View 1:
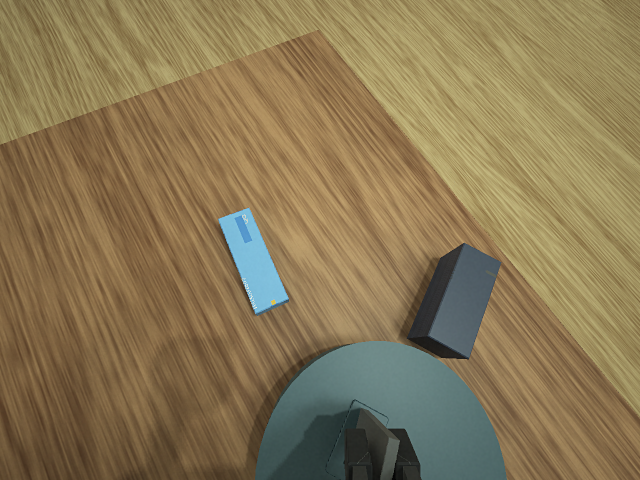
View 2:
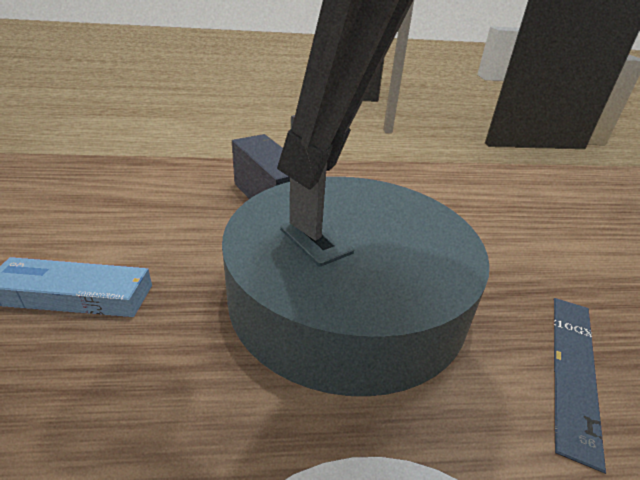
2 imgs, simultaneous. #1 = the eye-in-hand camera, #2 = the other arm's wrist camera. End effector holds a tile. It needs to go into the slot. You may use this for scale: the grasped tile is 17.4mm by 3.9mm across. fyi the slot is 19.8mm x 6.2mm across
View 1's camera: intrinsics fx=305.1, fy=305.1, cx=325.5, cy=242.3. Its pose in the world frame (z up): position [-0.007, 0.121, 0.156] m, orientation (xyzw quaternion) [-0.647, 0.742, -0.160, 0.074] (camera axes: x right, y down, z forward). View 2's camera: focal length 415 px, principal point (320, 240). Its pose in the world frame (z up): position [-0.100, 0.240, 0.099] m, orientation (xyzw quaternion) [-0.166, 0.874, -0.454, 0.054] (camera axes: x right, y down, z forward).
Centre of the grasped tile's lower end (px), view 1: (360, 428)
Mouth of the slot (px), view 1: (358, 444)
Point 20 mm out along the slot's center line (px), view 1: (367, 458)
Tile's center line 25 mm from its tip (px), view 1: (371, 444)
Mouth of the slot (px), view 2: (316, 236)
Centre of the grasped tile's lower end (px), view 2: (305, 230)
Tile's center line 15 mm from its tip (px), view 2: (306, 202)
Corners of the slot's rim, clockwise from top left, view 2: (298, 227), (309, 223), (335, 245), (323, 250)
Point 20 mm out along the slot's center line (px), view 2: (318, 197)
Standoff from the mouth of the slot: 0 mm
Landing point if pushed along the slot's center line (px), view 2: (305, 230)
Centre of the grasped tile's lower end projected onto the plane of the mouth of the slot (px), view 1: (359, 428)

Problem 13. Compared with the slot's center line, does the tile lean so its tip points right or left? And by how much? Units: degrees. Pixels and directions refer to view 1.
2 degrees right

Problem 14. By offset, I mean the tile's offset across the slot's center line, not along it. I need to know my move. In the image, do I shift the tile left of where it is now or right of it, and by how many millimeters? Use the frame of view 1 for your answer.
Left of it, 1 mm

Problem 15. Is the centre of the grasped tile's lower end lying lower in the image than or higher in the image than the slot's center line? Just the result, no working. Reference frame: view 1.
Higher

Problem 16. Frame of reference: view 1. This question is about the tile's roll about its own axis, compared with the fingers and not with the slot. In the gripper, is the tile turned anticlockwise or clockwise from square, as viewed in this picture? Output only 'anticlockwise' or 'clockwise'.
clockwise

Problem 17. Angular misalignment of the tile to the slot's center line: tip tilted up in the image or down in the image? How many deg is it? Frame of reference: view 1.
1 degree up

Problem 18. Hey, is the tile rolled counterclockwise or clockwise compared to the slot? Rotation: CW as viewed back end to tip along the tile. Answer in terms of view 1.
Counterclockwise

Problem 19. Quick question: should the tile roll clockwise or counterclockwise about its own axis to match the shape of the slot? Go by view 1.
Clockwise
